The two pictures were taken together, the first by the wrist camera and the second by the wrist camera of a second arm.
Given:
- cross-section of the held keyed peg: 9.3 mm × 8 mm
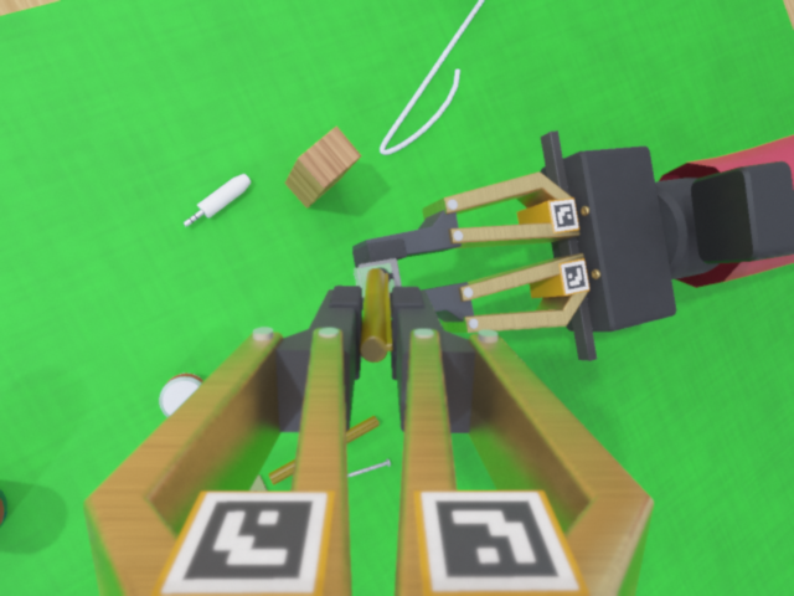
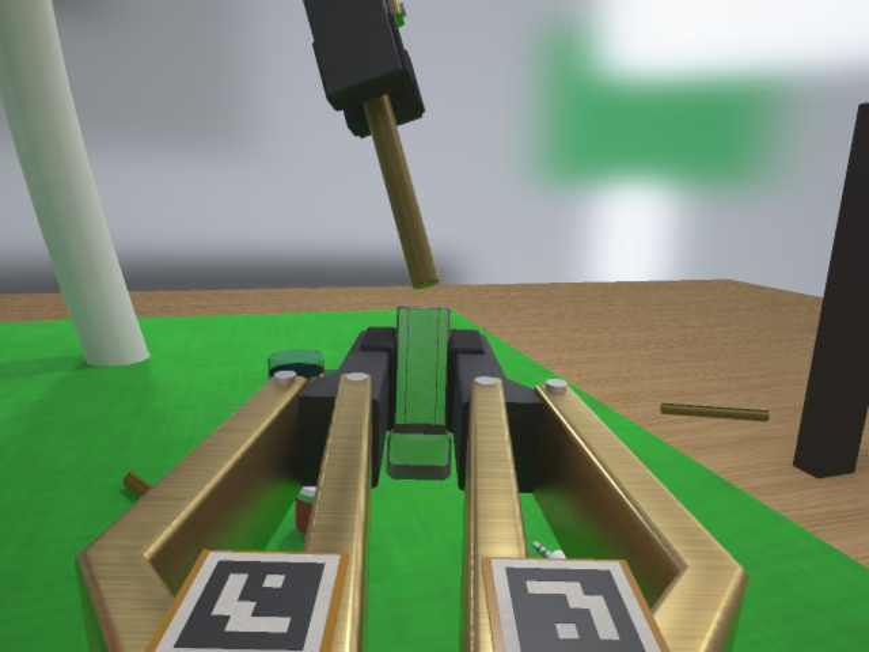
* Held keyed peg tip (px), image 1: (375, 276)
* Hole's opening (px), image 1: (380, 277)
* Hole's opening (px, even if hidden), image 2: (423, 308)
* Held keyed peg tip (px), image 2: (426, 285)
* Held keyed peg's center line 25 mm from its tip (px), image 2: (404, 204)
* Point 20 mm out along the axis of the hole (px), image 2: (426, 237)
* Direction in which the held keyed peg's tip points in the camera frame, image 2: [0.26, 0.96, -0.12]
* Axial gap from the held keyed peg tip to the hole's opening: 6.6 mm
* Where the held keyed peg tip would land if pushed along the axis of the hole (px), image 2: (425, 308)
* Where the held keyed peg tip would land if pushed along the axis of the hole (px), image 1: (374, 277)
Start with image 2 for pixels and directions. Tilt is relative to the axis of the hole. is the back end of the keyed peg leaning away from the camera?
yes
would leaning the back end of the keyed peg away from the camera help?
no
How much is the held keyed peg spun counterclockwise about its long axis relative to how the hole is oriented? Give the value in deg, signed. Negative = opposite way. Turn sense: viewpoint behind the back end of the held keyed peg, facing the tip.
-2
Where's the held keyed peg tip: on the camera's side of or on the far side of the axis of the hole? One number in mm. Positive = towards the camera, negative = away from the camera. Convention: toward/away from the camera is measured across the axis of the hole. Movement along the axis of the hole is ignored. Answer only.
-2.5
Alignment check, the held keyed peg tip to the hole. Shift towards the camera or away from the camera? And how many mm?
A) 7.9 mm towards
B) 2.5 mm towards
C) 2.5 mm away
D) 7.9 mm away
B
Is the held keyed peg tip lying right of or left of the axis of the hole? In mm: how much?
0.5 mm right
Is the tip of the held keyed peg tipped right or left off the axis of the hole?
Right
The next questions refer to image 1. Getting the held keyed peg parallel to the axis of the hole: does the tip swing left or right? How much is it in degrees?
3° left
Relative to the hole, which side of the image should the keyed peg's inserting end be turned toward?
Left
